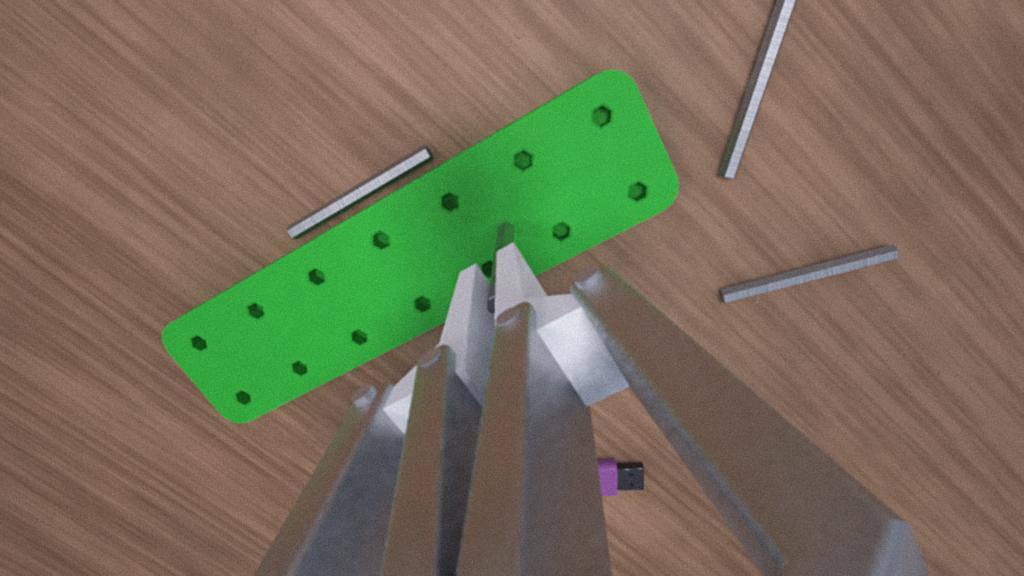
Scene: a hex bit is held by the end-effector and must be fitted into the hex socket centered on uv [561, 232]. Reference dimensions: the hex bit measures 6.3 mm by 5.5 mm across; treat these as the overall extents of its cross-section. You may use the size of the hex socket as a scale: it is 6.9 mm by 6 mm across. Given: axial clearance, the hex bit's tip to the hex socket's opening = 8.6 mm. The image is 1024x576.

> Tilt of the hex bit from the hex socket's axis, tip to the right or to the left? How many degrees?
1° left
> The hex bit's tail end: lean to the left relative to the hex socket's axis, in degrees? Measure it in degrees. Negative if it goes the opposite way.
-1
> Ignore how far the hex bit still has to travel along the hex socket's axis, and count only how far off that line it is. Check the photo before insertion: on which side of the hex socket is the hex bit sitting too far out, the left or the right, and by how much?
The left, 19.2 mm
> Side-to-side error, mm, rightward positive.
-19.2 mm
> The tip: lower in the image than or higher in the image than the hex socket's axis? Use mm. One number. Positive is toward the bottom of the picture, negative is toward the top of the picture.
-2.8
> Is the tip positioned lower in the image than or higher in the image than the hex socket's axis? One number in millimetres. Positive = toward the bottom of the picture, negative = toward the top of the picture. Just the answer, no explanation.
-2.8
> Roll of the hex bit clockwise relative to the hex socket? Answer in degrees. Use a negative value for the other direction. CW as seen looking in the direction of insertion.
-1
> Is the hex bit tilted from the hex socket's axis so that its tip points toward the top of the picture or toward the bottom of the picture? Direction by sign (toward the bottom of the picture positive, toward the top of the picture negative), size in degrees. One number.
-2
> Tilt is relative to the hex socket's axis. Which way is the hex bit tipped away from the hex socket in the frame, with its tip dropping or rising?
rising
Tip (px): [506, 229]
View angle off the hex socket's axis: 14°
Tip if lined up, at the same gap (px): [562, 238]
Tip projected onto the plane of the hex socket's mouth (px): [507, 223]
